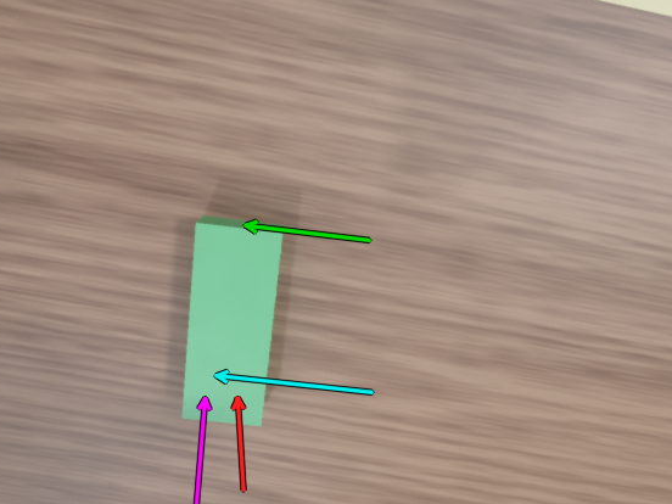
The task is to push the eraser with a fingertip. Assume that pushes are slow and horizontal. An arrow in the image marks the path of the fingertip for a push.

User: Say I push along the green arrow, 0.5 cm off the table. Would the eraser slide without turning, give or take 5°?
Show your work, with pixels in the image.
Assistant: The push goes from [369, 240] to [246, 225].
In the image, it goes mostly left.
The center of mass is at [232, 322].
The push's line passes above the center of mass.
Pushing left, above the center of mass, turns it counterclockwise.
Answer: No
